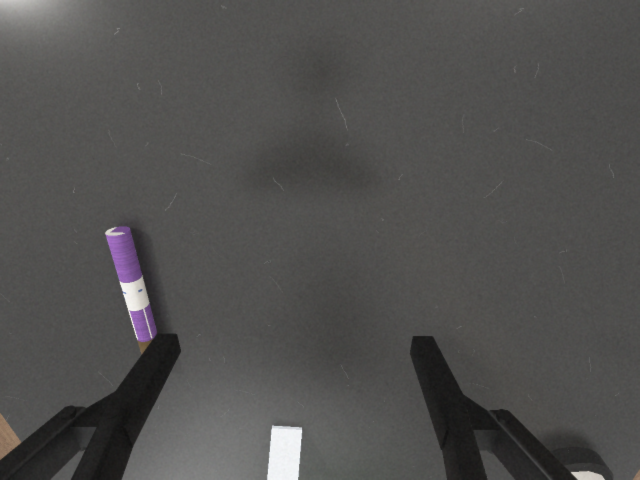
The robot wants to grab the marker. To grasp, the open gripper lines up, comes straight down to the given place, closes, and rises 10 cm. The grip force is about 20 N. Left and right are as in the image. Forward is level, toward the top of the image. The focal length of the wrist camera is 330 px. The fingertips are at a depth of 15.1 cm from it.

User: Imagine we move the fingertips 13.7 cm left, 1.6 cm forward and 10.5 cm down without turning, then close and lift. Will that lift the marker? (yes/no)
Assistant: no

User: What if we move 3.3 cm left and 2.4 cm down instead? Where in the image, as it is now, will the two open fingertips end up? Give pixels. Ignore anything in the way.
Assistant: [134, 309] and [337, 311]

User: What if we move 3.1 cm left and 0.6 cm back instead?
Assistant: [115, 353] and [342, 355]
